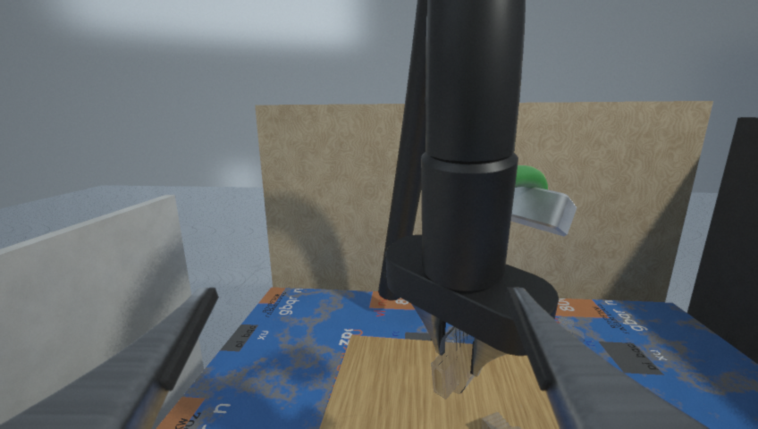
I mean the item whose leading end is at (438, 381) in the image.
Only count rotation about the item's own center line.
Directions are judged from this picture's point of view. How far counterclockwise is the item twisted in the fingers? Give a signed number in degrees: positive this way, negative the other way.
+5
